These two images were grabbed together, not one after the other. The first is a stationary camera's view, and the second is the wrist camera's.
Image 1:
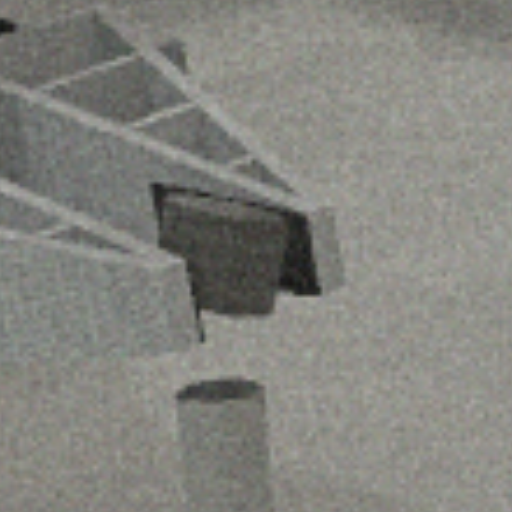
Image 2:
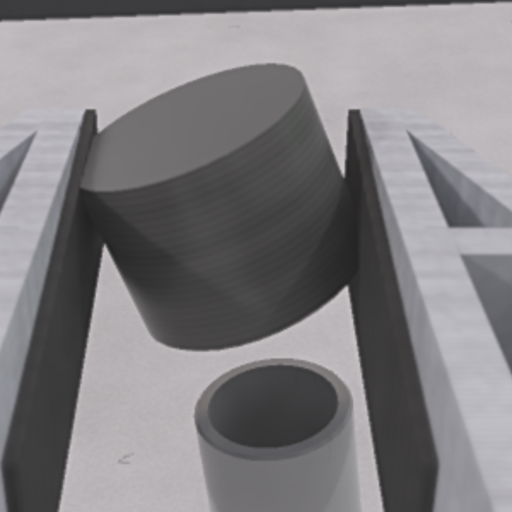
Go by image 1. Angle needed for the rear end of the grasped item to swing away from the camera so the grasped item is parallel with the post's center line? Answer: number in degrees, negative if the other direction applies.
-6
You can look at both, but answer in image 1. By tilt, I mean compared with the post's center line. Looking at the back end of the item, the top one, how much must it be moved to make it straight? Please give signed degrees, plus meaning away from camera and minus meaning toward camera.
-6°
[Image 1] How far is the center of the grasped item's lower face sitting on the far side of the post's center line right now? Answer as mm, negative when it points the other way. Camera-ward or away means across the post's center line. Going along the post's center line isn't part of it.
+0.6
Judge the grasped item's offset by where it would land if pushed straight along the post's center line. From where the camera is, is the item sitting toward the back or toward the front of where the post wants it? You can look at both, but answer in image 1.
back
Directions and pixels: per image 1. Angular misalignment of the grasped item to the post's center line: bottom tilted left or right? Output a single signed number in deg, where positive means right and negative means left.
-14
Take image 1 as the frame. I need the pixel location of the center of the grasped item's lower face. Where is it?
(211, 303)
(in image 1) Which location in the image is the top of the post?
(220, 390)
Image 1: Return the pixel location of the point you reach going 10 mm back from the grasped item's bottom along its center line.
(225, 227)
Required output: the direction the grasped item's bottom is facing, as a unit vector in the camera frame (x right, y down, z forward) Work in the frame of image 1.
[-0.18, 0.95, 0.27]
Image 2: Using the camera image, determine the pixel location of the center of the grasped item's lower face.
(255, 280)
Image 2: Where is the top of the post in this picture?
(272, 404)
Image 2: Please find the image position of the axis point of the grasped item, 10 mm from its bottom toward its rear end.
(200, 156)
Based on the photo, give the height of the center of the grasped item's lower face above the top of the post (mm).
11.5 mm
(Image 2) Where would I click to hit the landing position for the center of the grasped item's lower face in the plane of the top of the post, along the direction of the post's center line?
(272, 410)
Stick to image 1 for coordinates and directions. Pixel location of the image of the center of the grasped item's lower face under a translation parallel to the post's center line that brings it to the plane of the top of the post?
(217, 389)
